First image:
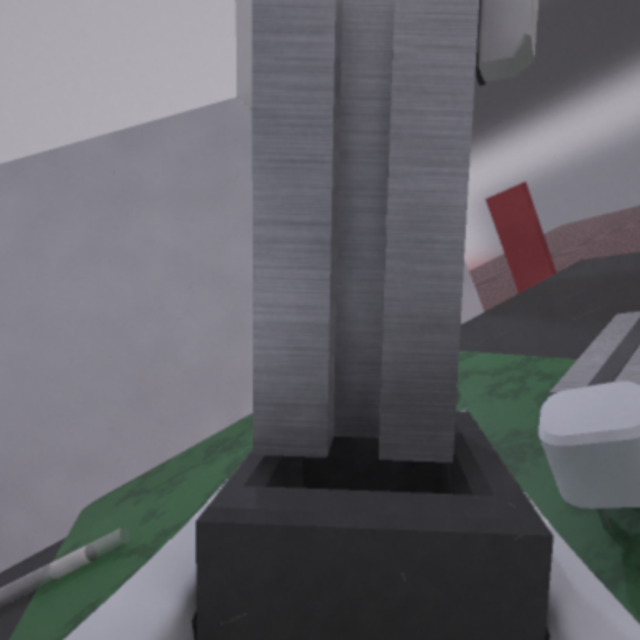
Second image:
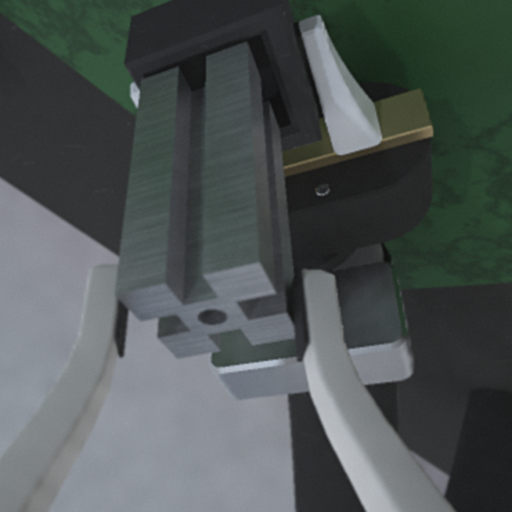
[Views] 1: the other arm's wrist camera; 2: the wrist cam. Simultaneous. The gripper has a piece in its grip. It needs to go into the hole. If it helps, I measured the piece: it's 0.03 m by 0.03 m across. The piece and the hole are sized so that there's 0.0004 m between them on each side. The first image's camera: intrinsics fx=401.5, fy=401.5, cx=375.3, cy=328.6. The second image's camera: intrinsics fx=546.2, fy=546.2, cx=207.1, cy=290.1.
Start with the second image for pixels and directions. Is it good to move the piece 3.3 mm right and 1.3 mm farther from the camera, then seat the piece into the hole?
Yes. It's already straight, so go ahead.
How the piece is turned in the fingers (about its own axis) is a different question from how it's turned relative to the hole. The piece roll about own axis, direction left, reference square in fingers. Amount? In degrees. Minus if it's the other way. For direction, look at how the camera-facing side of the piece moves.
24
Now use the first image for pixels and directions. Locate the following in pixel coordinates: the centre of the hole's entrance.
(371, 441)
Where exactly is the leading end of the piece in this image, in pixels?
(358, 423)
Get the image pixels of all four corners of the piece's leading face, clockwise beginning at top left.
(295, 397), (429, 402), (452, 462), (253, 454)
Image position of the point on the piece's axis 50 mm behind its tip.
(366, 144)
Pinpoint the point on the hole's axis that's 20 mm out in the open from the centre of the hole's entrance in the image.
(375, 332)
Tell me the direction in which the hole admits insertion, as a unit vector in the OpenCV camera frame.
[-0.03, 0.99, 0.11]
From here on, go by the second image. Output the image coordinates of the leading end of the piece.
(213, 106)
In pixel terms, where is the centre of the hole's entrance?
(225, 104)
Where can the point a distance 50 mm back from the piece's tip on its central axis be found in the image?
(212, 246)
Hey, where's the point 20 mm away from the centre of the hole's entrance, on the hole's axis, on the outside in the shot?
(225, 152)
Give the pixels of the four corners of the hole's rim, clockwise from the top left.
(152, 77), (260, 38), (291, 128), (196, 157)
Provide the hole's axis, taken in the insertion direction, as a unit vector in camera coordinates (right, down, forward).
[0.01, -0.83, 0.56]
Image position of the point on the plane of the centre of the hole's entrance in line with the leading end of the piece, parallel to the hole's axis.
(213, 100)
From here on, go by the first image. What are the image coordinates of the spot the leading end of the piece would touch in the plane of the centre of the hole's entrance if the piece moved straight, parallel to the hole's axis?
(358, 436)
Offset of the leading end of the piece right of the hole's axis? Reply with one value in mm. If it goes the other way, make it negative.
-2.6
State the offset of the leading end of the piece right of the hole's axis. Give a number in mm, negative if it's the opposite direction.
-2.6
